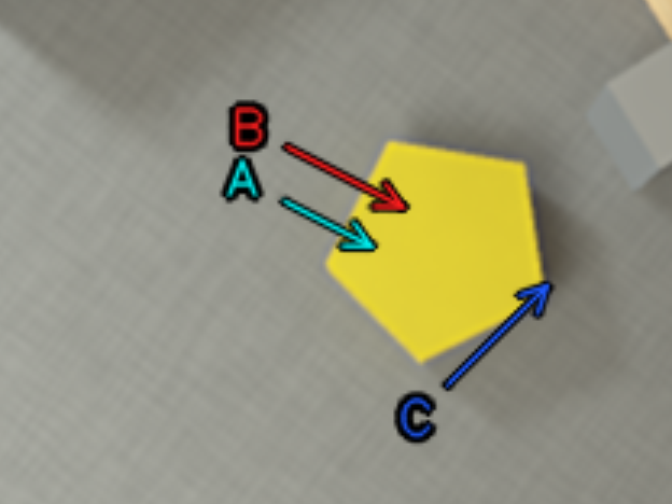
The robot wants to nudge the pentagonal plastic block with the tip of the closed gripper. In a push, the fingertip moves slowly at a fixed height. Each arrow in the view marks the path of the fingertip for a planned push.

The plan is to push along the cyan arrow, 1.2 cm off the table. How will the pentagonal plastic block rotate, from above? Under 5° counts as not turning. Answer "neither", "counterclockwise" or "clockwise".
counterclockwise
